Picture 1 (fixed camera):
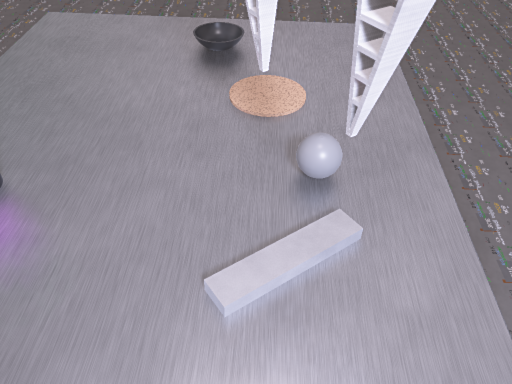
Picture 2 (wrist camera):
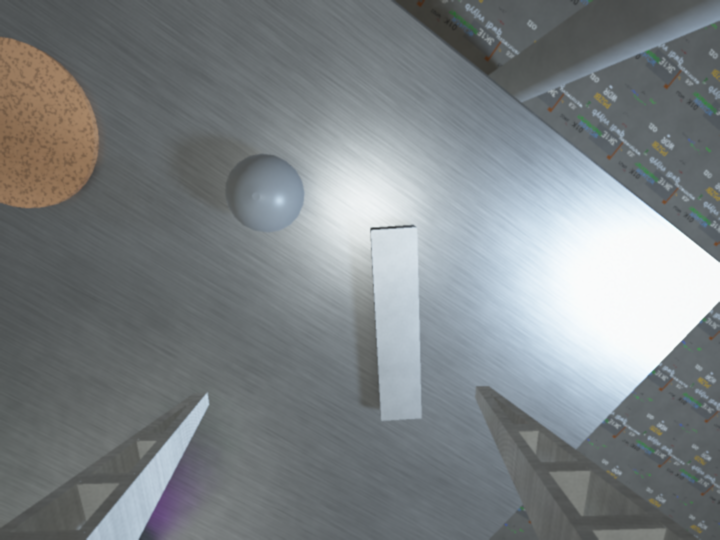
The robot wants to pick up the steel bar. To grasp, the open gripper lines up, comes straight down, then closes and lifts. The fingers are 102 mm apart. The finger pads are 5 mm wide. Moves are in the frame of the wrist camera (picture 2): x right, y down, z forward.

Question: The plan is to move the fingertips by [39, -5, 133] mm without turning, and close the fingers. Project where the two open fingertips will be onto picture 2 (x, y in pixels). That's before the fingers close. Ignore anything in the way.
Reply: [333, 330] and [472, 327]

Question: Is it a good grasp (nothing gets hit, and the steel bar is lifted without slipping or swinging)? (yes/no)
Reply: yes
